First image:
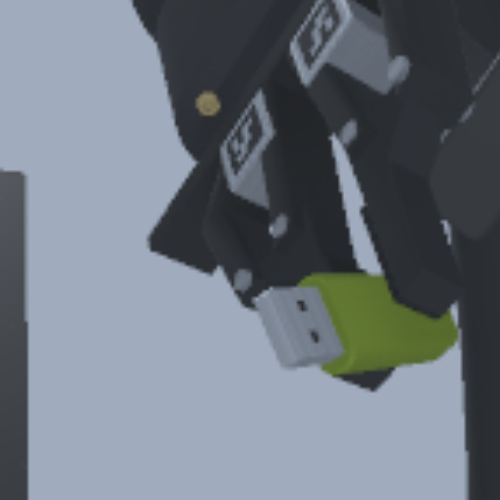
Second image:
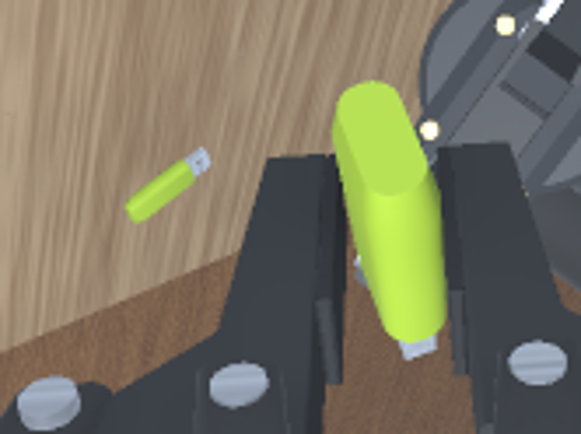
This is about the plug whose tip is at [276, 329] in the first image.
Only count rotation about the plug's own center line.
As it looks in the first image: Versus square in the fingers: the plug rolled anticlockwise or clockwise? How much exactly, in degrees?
17° clockwise

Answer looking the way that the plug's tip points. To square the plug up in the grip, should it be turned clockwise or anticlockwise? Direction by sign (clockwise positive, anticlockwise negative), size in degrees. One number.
17
